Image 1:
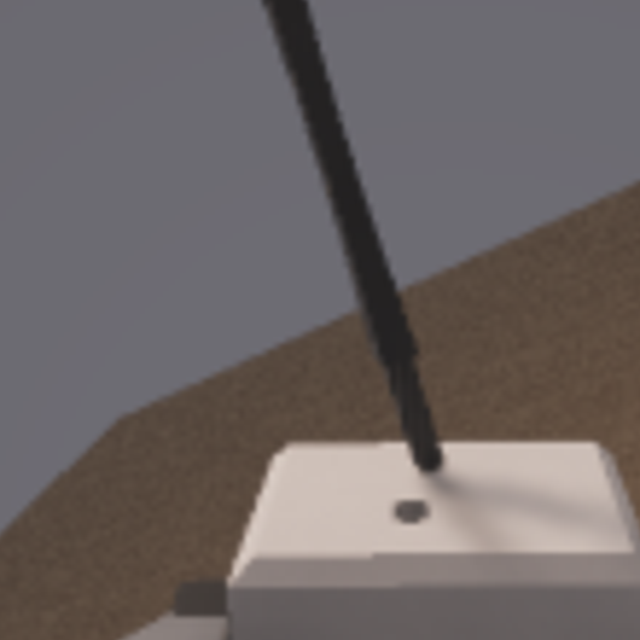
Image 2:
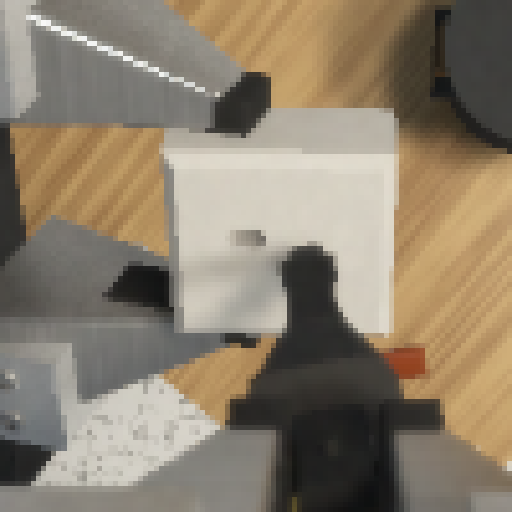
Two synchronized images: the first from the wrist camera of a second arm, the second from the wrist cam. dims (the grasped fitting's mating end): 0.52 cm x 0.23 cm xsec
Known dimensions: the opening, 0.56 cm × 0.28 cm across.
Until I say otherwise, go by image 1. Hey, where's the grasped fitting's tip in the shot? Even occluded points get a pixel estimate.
(430, 467)
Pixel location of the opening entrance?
(411, 511)
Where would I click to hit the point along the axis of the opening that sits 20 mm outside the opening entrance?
(406, 242)
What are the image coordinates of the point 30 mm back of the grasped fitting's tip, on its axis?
(313, 91)
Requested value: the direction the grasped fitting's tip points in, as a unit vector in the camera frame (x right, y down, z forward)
[0.29, 0.91, 0.30]
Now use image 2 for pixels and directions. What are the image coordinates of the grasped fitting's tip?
(305, 251)
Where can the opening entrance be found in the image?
(246, 238)
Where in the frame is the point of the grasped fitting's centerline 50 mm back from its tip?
(320, 368)
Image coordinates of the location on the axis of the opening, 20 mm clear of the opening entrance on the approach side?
(236, 316)
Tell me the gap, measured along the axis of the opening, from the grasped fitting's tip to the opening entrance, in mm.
1.0 mm
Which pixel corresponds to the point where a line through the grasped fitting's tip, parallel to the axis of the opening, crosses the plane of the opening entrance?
(305, 248)
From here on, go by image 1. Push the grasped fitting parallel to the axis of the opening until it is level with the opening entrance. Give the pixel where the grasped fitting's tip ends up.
(430, 478)
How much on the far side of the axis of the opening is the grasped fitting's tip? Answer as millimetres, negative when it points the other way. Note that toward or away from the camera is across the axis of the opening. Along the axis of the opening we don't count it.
8.4
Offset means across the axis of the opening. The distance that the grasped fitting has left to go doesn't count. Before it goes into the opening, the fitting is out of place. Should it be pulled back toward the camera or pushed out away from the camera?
Pulled back
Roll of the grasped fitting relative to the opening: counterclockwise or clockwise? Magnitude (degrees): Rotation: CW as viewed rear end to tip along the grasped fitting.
Hard to tell from this view: probably between 4° clockwise and 29° counterclockwise. I'd look again from closer, or from another side.
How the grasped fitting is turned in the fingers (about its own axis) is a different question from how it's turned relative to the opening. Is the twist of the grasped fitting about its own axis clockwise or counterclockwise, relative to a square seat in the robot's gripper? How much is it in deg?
Hard to tell from this view: probably between 2° clockwise and 31° counterclockwise. A closer look or another angle would help.
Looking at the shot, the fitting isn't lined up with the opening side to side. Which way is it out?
Right
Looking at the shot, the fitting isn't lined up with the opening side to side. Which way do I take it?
Left
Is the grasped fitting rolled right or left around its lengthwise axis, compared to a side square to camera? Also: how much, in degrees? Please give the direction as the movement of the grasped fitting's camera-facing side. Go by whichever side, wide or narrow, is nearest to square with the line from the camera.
Can't tell exactly from this view: somewhere between 17° left and 25° right. A closer look or another angle would help.
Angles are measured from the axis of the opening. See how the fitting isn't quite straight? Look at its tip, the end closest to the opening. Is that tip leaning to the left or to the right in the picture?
Right
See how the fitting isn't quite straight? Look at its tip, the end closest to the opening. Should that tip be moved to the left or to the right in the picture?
Left
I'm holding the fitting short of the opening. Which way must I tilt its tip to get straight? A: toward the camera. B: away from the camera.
B
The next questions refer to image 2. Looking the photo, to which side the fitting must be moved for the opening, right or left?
Left
